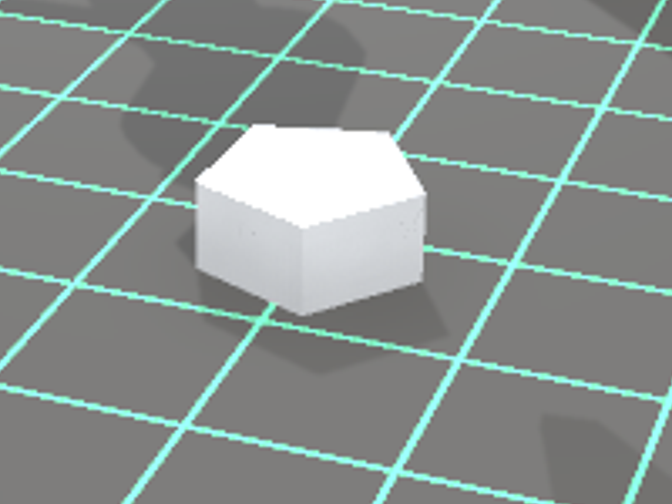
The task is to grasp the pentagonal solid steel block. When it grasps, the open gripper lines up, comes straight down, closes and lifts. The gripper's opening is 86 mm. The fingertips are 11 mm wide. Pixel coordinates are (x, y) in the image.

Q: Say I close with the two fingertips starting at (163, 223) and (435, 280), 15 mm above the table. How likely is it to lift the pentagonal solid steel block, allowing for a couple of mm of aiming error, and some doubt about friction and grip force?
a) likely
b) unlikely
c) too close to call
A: c
